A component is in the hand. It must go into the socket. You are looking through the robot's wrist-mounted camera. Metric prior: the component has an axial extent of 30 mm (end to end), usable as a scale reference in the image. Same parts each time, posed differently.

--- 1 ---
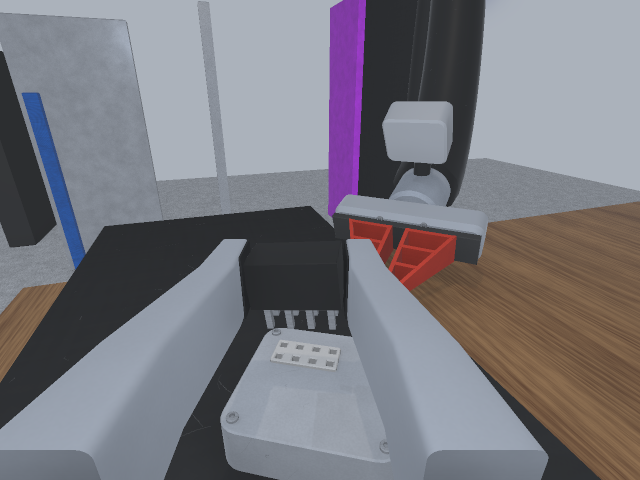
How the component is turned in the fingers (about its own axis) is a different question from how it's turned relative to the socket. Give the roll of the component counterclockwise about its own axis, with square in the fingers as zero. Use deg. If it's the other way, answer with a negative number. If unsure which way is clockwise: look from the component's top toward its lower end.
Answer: -8
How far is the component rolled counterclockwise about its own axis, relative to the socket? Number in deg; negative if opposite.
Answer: 3
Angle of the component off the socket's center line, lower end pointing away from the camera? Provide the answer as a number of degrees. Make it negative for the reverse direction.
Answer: 2
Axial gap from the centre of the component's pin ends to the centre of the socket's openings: 29.6 mm

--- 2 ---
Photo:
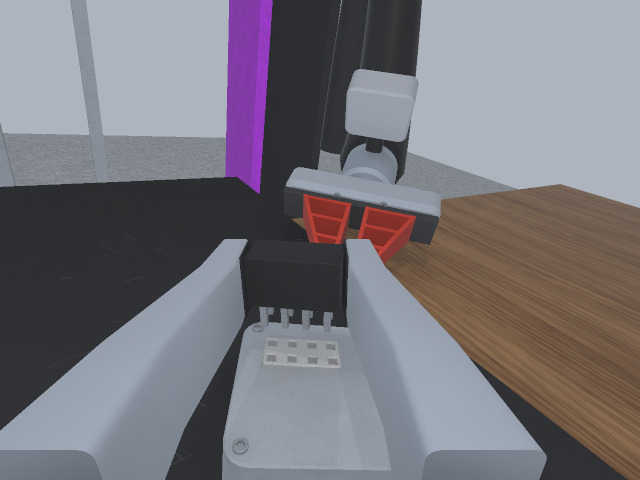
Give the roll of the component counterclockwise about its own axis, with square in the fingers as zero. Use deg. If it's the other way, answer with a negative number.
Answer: -8
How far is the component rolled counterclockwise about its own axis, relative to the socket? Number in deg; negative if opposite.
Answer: -12
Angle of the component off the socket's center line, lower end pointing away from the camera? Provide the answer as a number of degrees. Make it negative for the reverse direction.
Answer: -3
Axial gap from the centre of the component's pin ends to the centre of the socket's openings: 12.9 mm

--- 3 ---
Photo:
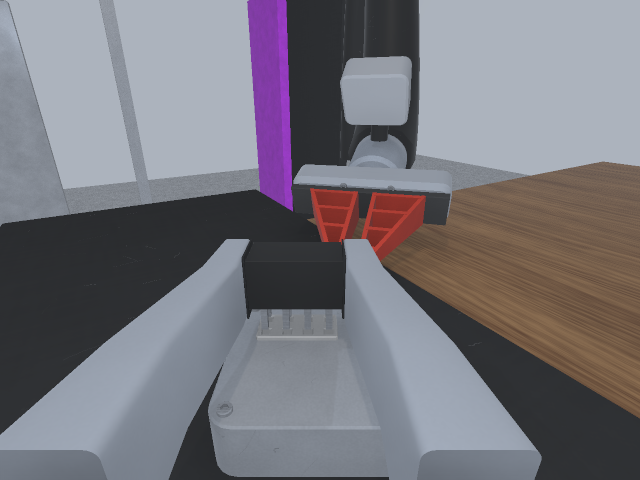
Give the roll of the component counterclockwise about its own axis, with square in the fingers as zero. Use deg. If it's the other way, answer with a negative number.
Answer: 0
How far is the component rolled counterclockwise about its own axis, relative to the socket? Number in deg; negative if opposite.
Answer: 0
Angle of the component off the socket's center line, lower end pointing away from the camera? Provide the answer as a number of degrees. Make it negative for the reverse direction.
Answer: 0
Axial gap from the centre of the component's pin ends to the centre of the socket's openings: 1.7 mm

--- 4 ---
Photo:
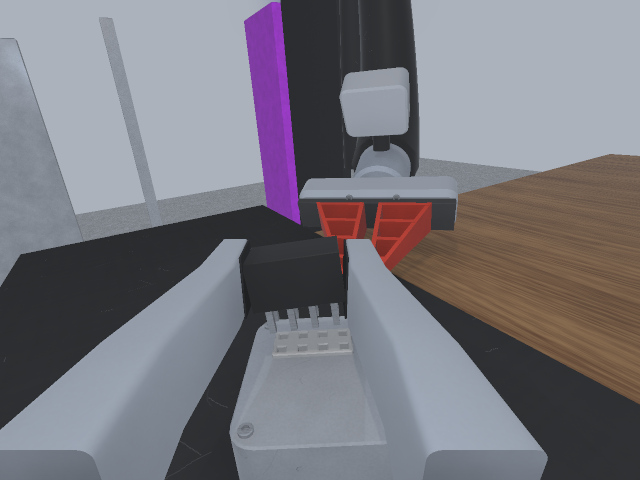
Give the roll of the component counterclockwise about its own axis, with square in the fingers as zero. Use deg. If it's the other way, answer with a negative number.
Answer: 0
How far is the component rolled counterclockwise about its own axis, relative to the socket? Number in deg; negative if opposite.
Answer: 0
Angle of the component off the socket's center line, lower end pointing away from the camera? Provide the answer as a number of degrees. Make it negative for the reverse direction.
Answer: -2
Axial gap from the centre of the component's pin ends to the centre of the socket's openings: 9.1 mm

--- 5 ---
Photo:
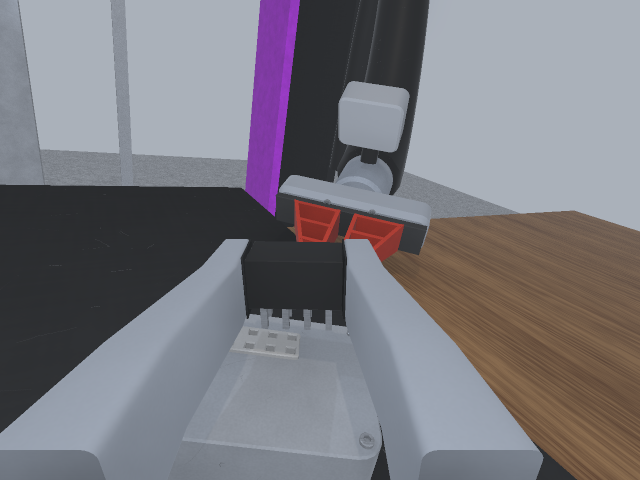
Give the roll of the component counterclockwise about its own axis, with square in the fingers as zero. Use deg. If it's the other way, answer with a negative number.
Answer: -2
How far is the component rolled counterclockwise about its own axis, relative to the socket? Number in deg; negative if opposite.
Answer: -2
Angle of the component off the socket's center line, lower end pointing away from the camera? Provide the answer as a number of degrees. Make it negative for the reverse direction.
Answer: 0
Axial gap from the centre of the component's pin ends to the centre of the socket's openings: 11.2 mm

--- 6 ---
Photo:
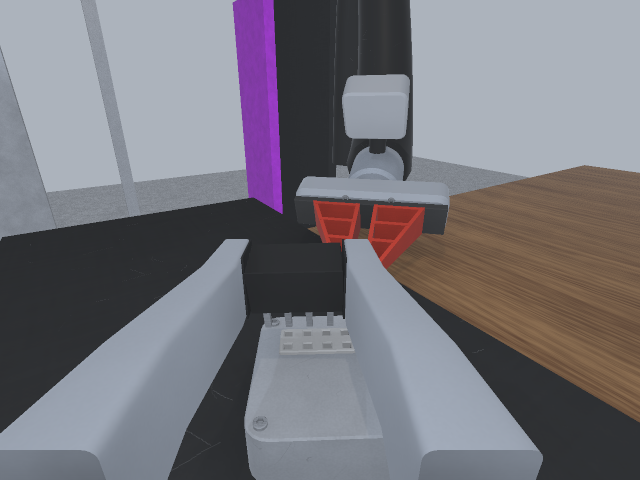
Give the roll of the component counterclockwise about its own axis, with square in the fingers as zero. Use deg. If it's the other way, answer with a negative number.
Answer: 0
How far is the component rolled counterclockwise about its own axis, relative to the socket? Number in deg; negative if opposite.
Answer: -2
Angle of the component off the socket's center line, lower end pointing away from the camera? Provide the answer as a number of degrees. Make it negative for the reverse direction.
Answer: 11
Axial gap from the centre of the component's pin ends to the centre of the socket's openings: 11.5 mm

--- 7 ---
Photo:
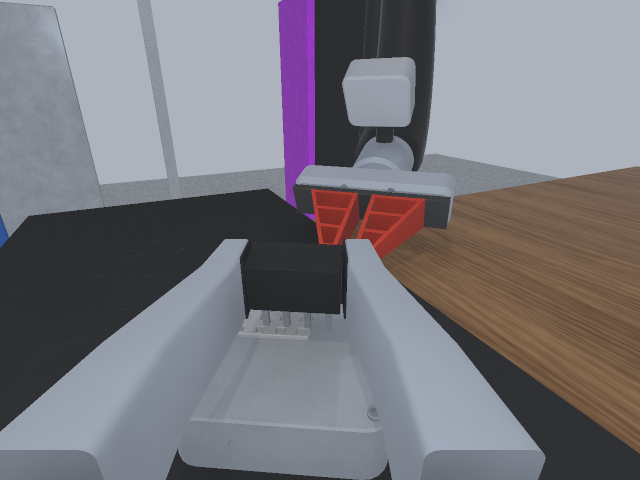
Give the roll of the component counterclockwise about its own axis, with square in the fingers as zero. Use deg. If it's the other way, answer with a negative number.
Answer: -5
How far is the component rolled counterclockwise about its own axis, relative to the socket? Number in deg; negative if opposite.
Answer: -1
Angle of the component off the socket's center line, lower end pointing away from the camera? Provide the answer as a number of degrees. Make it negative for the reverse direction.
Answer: 9
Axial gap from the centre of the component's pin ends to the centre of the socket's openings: 1.8 mm
